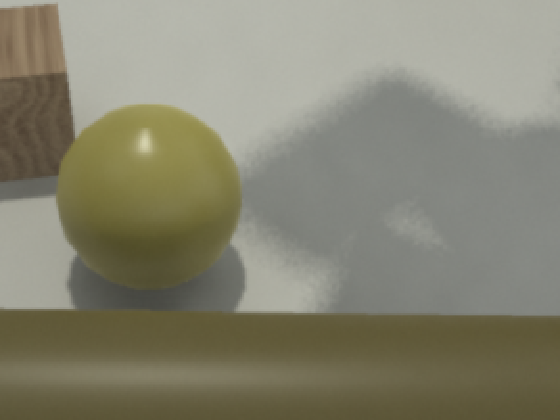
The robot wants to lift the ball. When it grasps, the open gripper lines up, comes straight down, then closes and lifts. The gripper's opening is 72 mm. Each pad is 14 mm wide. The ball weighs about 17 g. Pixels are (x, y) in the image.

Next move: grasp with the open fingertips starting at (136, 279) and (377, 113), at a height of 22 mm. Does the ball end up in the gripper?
No
